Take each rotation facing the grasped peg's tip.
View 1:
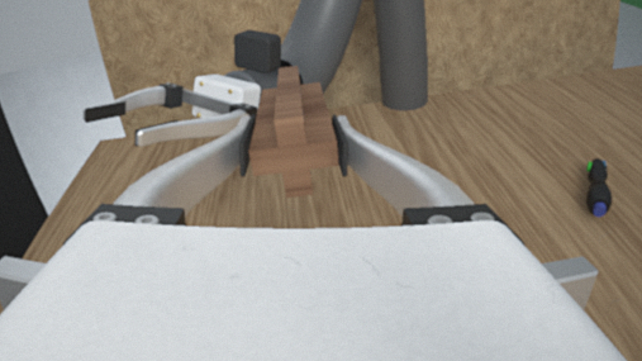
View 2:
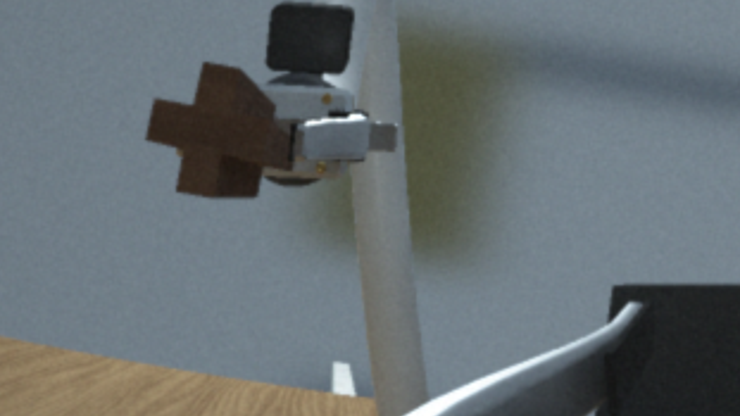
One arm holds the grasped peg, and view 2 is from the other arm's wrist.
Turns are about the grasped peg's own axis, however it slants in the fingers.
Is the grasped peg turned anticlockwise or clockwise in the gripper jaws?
Clockwise

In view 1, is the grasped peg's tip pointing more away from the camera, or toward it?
Away

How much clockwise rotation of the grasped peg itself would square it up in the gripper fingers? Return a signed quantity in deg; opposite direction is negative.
-7
